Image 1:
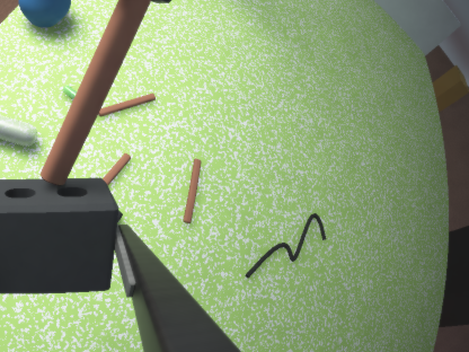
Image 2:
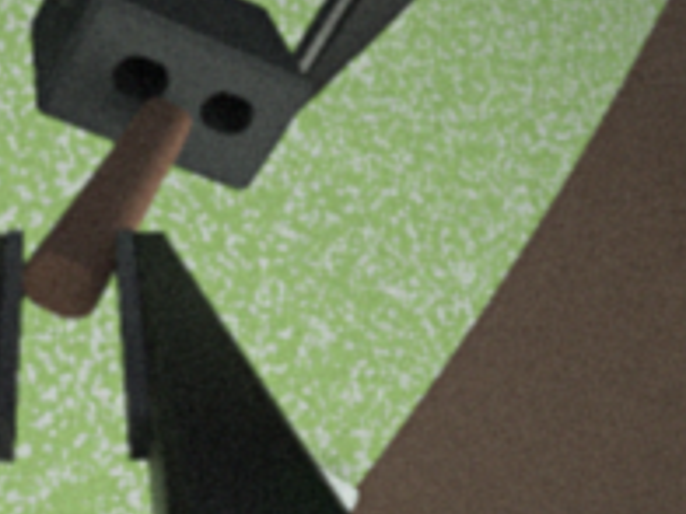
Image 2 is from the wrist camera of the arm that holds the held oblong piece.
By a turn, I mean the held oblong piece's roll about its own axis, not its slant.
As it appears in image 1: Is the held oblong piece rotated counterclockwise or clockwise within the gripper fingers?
clockwise
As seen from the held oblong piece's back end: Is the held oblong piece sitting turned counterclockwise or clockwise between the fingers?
clockwise
